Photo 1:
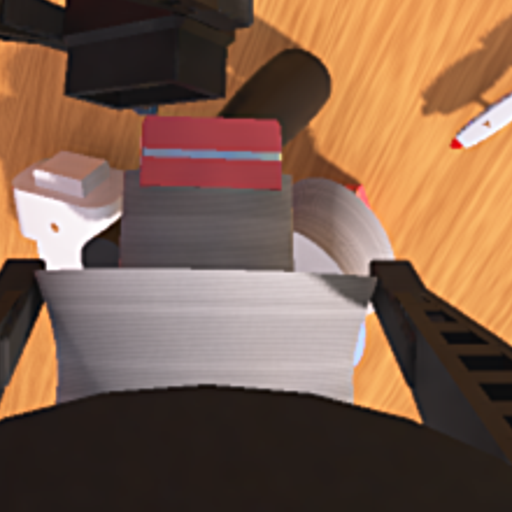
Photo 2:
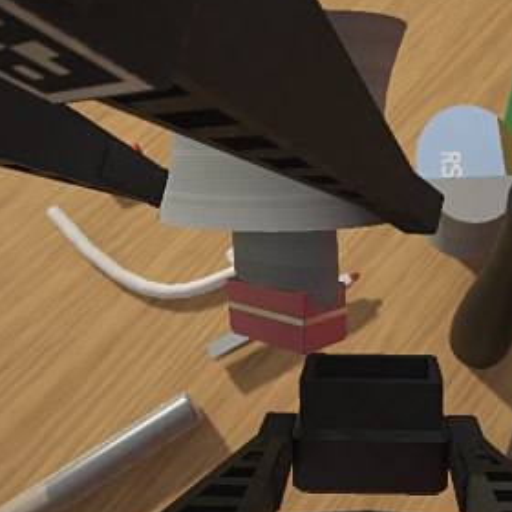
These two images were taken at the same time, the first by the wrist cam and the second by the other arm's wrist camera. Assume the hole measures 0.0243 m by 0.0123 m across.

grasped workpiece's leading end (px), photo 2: [287, 336]
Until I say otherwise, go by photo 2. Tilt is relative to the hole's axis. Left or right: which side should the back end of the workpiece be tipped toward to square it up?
Right
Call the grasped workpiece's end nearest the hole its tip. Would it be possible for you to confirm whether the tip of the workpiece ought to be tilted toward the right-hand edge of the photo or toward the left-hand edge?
It ought to be tilted toward the left-hand edge.
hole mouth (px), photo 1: [143, 96]
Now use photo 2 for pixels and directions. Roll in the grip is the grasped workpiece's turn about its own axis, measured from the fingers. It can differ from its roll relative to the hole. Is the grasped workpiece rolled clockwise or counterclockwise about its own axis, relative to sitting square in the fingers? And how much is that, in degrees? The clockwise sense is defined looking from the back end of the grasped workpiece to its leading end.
clockwise, 5.5°
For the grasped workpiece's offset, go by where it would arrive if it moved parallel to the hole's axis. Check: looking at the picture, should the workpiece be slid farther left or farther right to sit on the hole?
Farther right
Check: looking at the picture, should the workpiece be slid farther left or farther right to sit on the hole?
Farther right
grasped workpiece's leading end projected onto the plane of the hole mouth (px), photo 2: [287, 369]
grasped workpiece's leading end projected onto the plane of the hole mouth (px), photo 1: [210, 85]
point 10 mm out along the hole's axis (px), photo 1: [140, 147]
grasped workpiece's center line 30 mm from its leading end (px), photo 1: [206, 304]
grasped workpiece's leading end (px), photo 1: [209, 124]
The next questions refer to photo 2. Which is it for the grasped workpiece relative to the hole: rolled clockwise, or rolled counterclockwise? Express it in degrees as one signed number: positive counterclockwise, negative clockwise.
-41.3
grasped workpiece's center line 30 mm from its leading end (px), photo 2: [279, 190]
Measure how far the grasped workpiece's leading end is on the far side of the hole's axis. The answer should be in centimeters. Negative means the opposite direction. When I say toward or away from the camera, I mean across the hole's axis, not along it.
-0.06
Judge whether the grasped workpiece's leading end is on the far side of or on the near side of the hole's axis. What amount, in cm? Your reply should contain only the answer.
near side, 0.06 cm
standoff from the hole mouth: 0.71 cm
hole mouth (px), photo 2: [371, 367]
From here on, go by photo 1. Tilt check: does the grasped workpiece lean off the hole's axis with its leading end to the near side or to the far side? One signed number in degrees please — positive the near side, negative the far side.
-2.2
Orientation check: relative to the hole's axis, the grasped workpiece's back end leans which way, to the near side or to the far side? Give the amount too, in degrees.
near side, 2.2°
